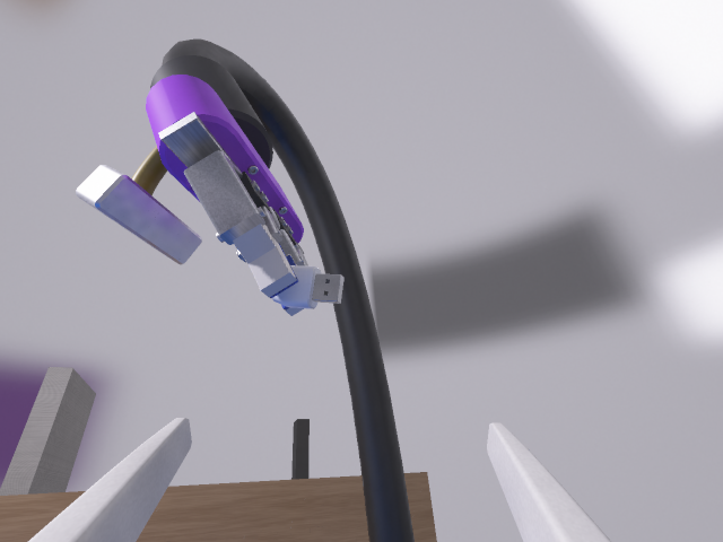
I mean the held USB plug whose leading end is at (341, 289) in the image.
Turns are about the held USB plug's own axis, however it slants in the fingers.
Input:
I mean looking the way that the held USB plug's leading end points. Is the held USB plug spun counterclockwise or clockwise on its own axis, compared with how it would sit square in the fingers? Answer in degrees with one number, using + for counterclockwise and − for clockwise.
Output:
-11

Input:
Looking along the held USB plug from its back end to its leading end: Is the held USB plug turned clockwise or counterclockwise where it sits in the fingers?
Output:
Clockwise

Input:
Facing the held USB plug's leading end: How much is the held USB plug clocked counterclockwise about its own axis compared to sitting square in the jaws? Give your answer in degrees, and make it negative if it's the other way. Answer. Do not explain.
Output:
+11
